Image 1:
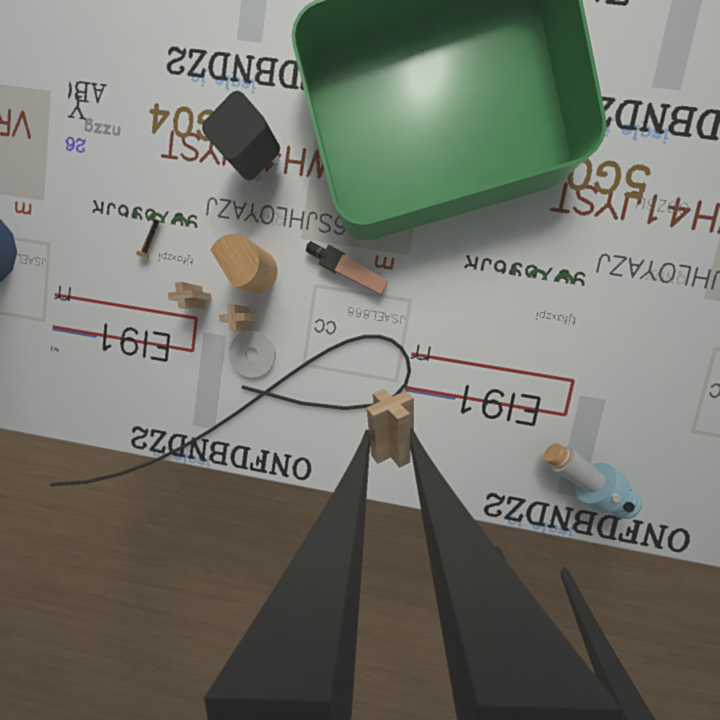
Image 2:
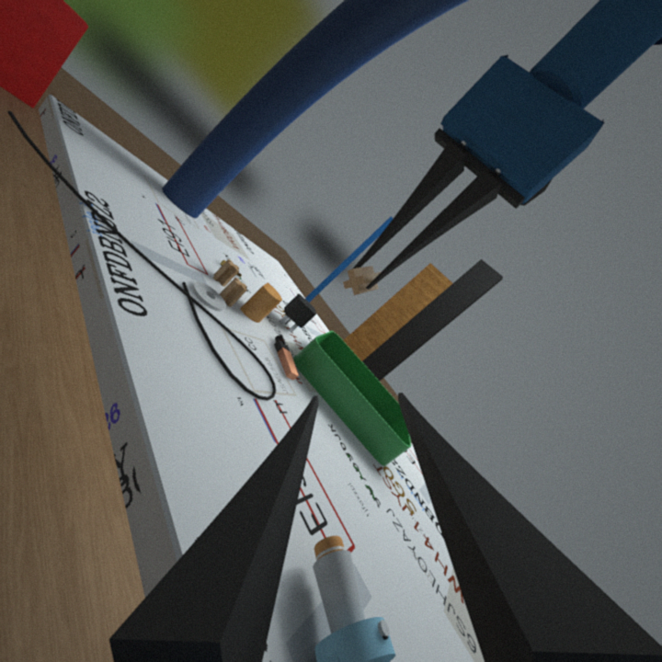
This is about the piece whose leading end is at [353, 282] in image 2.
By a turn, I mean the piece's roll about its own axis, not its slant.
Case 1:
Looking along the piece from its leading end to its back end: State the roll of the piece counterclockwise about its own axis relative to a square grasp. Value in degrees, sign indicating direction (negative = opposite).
-30.5
